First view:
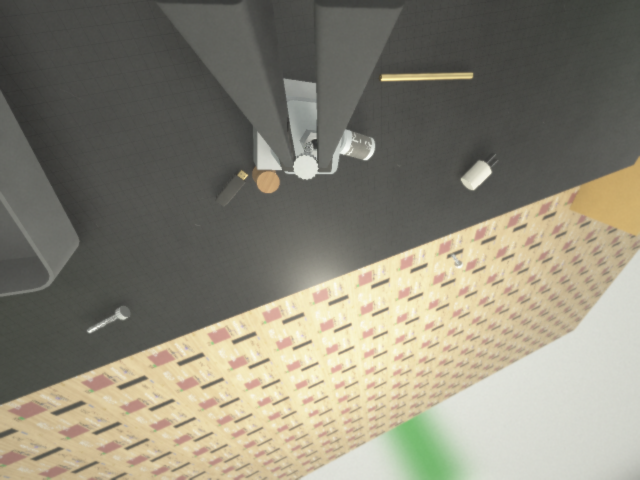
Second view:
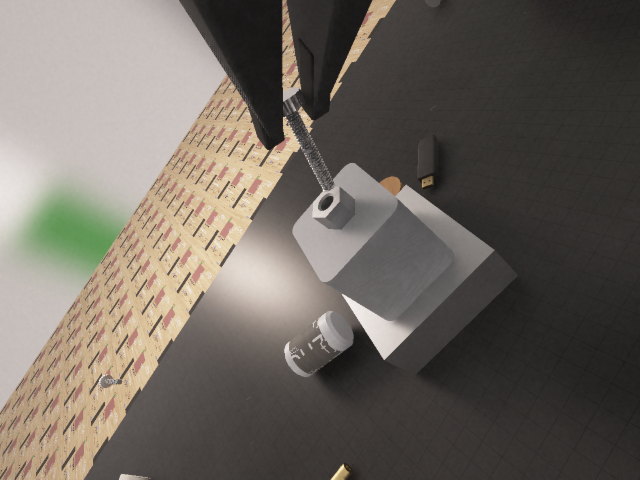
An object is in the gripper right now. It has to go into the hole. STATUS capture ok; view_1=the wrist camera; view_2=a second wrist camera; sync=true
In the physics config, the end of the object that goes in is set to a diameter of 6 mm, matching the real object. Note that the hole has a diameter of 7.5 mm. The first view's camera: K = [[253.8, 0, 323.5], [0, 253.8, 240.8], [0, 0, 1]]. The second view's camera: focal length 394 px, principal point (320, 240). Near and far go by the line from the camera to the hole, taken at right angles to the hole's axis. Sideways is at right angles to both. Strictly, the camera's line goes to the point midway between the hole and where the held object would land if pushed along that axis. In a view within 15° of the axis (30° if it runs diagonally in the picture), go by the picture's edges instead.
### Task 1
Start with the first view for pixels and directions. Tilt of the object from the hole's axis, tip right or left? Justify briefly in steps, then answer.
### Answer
Tip at (309, 146)
30 mm back along its center line: (306, 160)
If it were straight, that would be at (324, 158)
The difference has a component of 16.6 px left
At about 1.55 px/mm, that's 16.6 / 1.55 = 10.7 mm
Its back end leans asin(10.7 / 30) = 21° that way, so its tip points right
=> Right
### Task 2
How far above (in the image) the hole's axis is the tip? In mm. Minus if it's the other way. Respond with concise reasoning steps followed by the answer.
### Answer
Tip at (309, 146), hole at (315, 144)
Gap along the axis ≈ 2.9 mm
Pushed straight in, it lands at (308, 145)
Its miss has a component of 0.0 px down in the image
Scale that way ≈ 1.45 px/mm
Offset = 0.0 / 1.45 = 0.0 mm
=> 0.0
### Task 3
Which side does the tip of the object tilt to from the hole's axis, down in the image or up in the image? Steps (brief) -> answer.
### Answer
Tip at (309, 146)
30 mm back along its center line: (306, 160)
If it were straight, that would be at (324, 158)
The difference has a component of 1.3 px down in the image
At about 1.64 px/mm, that's 1.3 / 1.64 = 0.8 mm
Its back end leans asin(0.8 / 30) = 2° that way, so its tip points up in the image
=> Up
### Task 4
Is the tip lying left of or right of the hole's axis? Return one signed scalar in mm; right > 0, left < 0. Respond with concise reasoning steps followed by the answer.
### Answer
Tip at (309, 146), hole at (315, 144)
Gap along the axis ≈ 2.9 mm
Pushed straight in, it lands at (308, 145)
Its miss has a component of 7.6 px left
Scale that way ≈ 1.33 px/mm
Offset = 7.6 / 1.33 = 5.7 mm
=> -5.7
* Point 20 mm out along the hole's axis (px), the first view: (325, 151)
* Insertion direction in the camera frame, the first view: [-0.36, -0.53, 0.77]
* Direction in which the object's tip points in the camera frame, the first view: [0.00, -0.59, 0.81]
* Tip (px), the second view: (329, 187)
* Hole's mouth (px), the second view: (325, 201)
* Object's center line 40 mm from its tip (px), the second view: (285, 103)
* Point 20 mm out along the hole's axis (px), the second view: (293, 176)
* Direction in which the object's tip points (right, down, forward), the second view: [0.42, 0.73, 0.54]
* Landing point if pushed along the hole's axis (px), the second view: (333, 191)
